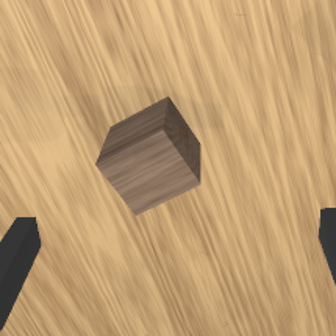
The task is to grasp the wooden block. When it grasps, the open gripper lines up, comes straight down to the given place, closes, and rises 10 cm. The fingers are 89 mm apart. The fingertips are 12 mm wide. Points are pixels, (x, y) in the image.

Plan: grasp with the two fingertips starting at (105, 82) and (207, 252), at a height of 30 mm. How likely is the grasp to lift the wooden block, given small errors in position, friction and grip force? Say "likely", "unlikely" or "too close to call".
too close to call
